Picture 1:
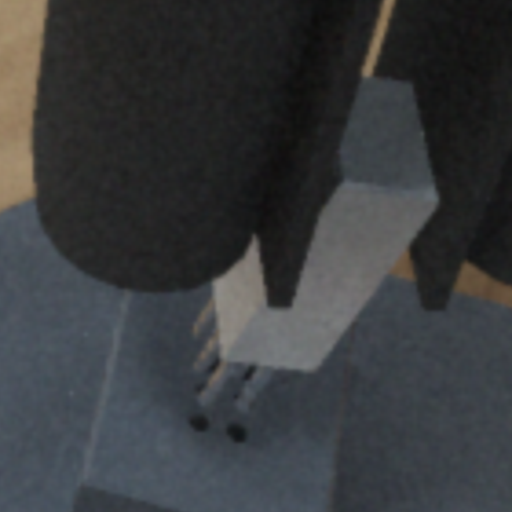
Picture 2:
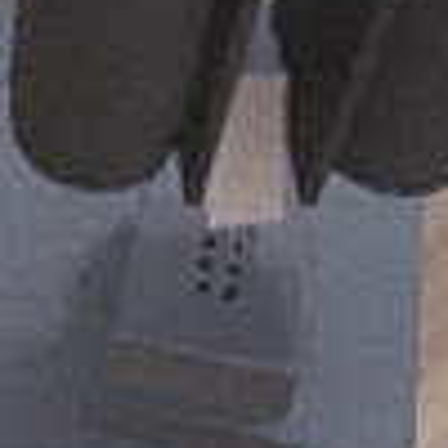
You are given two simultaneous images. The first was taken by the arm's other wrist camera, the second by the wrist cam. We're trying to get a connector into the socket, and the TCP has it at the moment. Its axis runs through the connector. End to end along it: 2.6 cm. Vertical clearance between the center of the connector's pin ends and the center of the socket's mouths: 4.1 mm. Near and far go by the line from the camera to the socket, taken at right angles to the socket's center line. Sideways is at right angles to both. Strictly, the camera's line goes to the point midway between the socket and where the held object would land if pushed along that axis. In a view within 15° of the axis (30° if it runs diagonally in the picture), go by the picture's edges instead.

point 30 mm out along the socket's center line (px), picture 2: (271, 47)
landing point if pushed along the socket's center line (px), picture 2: (232, 261)

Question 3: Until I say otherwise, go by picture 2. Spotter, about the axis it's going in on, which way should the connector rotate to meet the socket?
Clockwise

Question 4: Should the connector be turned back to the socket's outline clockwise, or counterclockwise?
clockwise
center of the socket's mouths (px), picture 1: (225, 396)
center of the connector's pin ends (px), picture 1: (219, 369)
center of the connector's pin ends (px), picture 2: (238, 235)
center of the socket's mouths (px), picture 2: (218, 266)

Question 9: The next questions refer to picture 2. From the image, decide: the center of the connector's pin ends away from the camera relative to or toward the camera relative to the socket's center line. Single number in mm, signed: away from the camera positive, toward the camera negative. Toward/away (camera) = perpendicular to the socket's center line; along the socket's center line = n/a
1.0

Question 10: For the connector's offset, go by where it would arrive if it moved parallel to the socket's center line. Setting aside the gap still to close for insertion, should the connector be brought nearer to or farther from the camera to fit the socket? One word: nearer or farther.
nearer
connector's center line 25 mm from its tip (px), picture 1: (371, 142)
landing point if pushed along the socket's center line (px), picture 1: (207, 402)
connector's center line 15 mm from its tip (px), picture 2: (237, 128)
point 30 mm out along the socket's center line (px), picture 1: (331, 110)

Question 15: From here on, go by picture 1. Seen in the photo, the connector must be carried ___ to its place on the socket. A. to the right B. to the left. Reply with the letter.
A
